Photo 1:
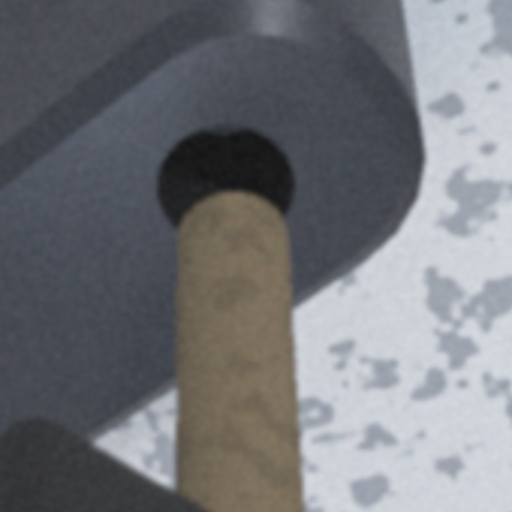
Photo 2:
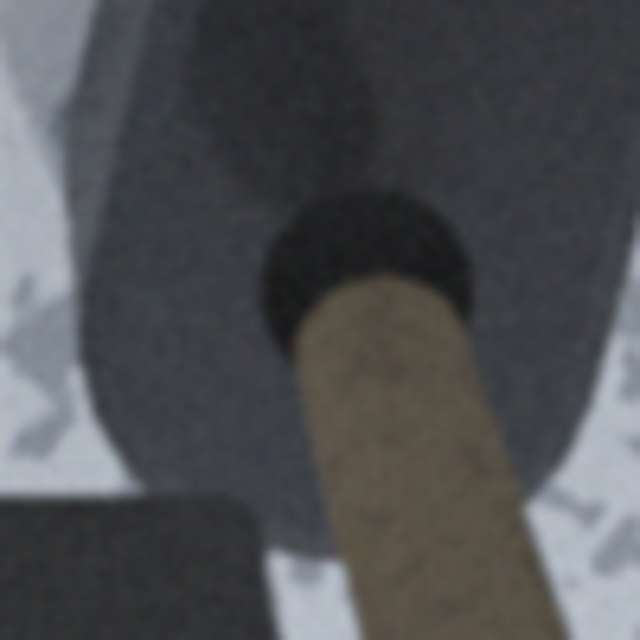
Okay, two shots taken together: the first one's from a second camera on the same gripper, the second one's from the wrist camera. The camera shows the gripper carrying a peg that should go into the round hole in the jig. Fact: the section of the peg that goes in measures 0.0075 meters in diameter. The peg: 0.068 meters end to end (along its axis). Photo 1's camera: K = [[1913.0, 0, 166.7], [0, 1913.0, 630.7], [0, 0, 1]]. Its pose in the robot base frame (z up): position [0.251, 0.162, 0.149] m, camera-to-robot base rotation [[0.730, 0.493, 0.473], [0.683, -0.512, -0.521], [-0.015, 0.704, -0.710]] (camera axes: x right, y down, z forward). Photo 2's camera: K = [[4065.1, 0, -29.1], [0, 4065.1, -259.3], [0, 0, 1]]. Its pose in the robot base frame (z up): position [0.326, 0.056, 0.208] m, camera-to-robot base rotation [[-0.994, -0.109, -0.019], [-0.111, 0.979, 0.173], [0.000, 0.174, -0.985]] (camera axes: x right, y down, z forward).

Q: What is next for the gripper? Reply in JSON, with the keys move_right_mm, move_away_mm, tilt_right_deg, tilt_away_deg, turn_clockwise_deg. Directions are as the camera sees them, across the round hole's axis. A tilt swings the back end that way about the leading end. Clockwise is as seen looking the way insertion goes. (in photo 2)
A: {"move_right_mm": 0.2, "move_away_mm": -0.6, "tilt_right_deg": 0, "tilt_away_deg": 0, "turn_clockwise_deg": 0}
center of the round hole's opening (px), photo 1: (225, 187)
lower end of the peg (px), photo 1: (232, 241)
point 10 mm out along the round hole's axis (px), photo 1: (226, 268)
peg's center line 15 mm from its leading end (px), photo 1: (236, 375)
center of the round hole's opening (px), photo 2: (366, 291)
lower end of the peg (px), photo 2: (381, 360)
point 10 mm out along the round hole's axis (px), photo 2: (388, 363)
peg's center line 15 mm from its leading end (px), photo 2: (418, 485)
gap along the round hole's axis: 7.6 mm
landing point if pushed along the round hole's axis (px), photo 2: (365, 306)
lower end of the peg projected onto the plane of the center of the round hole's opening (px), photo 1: (232, 180)
